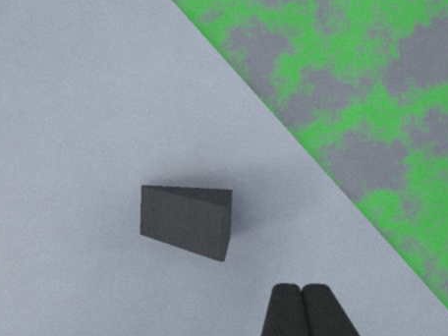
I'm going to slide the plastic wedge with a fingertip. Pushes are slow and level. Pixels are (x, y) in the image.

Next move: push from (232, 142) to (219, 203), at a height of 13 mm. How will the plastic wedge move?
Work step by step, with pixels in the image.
In the image, it goes mostly down.
The center of mass is at (195, 218).
The push's line passes right of the center of mass.
Pushing down, right of the center of mass, turns it clockwise.
Answer: It slides, and turns clockwise by about 10° (seen from above).
